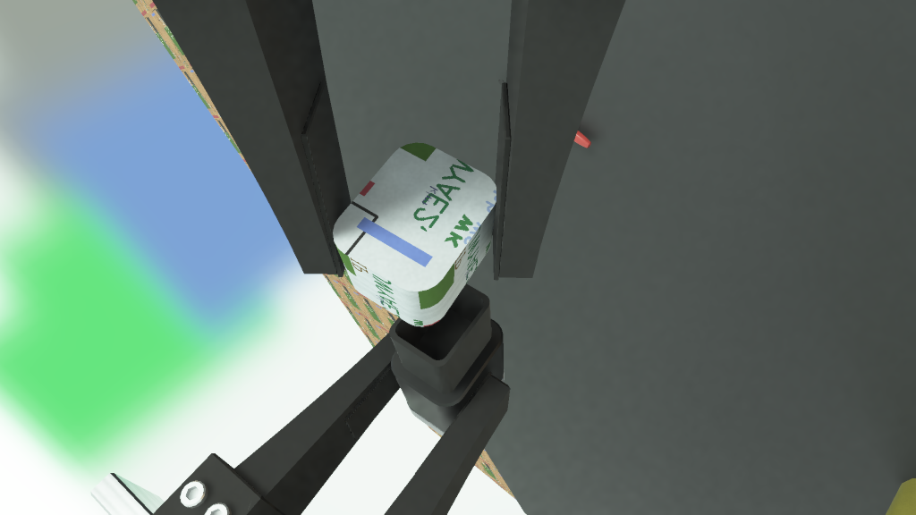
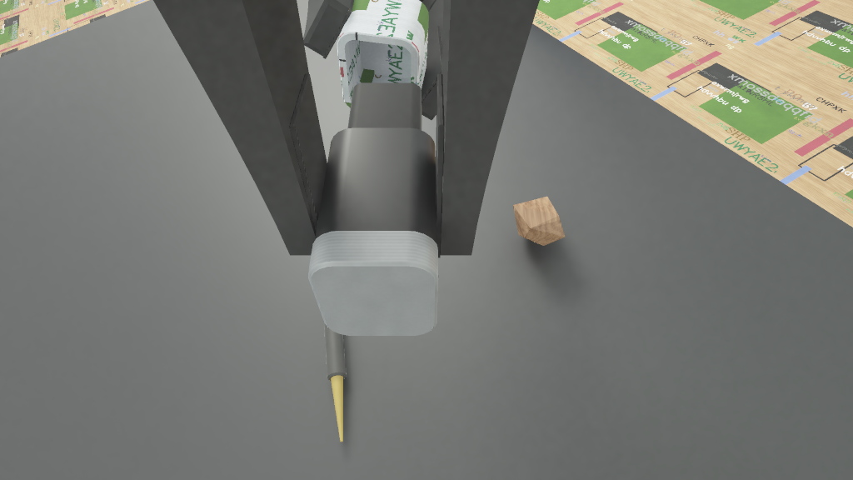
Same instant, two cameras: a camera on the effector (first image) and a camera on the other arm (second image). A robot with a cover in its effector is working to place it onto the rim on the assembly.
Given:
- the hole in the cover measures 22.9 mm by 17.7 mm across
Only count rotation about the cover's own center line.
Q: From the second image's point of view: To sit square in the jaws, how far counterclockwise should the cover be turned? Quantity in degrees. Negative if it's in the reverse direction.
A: -31

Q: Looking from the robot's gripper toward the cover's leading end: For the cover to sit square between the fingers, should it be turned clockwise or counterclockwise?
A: counterclockwise

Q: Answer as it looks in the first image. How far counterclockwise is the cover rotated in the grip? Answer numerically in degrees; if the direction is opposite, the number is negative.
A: -31

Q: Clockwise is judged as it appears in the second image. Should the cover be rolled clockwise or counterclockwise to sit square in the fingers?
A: clockwise
